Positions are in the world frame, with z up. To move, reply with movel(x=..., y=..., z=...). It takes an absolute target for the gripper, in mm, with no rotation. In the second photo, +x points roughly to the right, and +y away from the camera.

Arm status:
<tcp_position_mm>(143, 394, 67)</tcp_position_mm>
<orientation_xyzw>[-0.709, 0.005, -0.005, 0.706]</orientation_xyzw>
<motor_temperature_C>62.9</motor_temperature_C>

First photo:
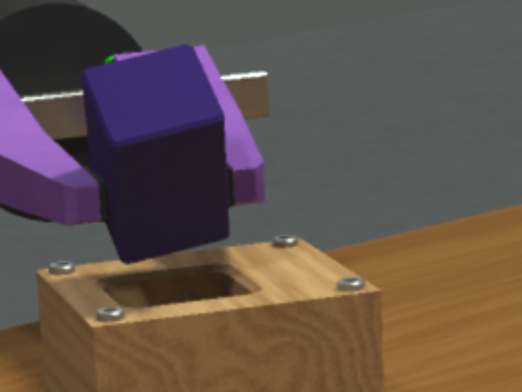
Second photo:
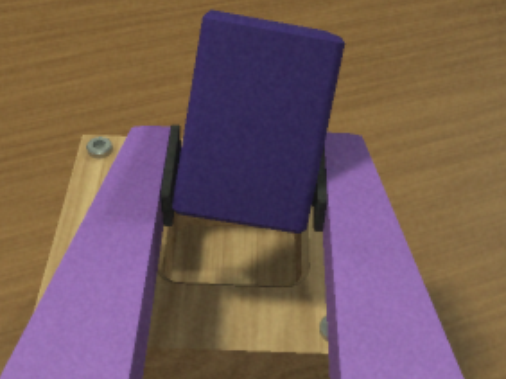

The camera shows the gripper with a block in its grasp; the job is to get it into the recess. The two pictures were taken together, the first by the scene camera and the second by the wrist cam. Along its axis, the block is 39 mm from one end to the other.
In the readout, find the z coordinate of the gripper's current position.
67 mm
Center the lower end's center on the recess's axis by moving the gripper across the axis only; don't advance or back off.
movel(x=142, y=402, z=67)
